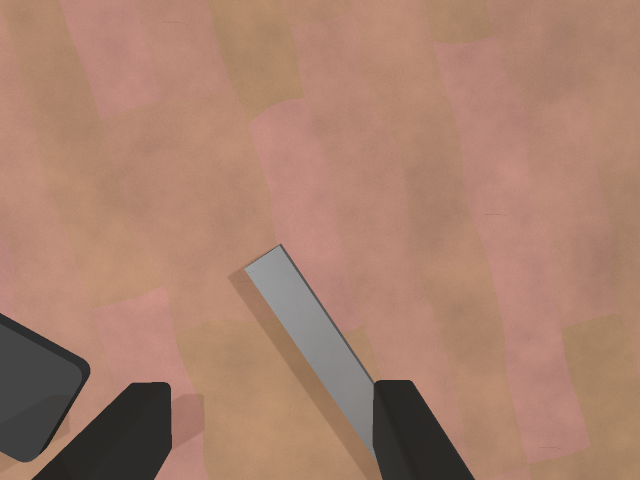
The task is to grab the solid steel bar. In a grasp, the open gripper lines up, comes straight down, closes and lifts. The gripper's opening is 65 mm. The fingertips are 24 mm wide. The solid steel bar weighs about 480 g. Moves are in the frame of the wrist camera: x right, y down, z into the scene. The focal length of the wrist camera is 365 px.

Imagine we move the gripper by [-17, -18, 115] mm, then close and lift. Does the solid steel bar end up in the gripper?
No

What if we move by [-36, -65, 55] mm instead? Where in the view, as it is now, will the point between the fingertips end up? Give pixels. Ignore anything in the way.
[213, 223]

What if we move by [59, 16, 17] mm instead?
[436, 437]
